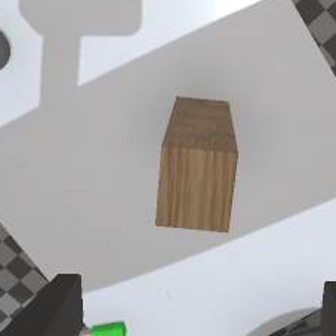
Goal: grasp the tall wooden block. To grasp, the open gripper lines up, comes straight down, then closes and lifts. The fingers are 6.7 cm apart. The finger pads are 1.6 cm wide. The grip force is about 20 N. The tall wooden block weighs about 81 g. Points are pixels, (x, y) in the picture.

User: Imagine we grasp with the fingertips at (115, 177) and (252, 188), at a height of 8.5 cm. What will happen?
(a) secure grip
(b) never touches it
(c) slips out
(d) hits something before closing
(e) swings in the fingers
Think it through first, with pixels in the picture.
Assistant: Way in: clear.
The fingers overlap it by 2.4 cm from their tips.
Width at the pads: 3.3 cm
Once gripped, the pads press on it head-on.
Weight: about 81 g
Center of mass: (198, 153), 0.6 cm horizontally from the middle of where it's gripped
The pads can hold that.
Answer: a
